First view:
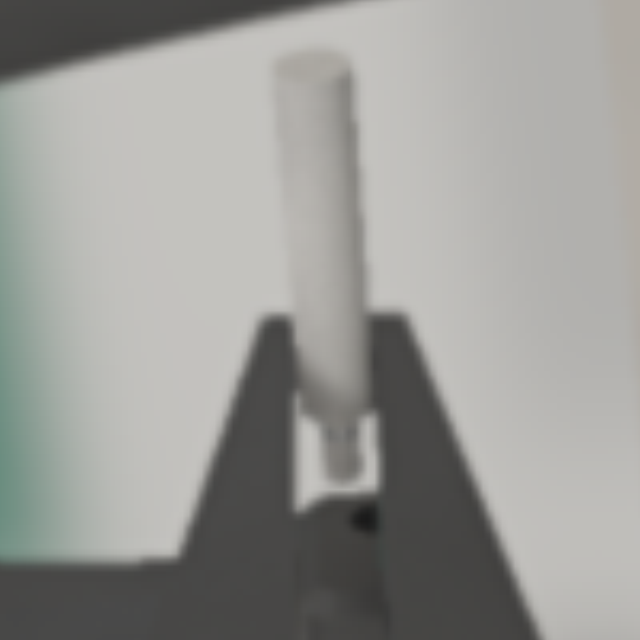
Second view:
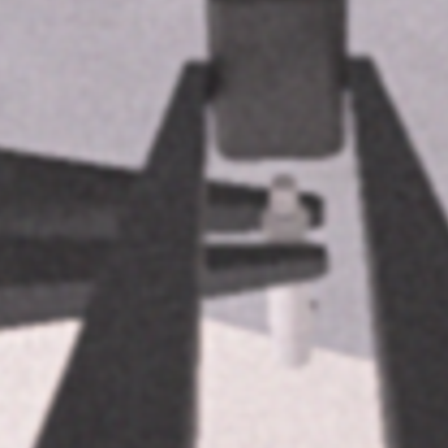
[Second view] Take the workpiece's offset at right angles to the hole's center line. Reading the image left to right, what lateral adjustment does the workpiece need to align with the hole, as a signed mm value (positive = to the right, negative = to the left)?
+2.7 mm
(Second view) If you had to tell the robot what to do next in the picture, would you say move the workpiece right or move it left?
I'd say move it right.
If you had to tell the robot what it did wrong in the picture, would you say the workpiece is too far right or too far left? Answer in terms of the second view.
I'd say it's too far left.
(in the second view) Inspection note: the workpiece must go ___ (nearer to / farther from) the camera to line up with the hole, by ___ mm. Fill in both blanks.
Farther from, 2.8 mm
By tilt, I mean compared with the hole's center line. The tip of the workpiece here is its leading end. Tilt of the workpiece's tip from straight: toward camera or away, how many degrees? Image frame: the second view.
Away, 2°
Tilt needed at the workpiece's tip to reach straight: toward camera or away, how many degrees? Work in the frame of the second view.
Toward, 2°
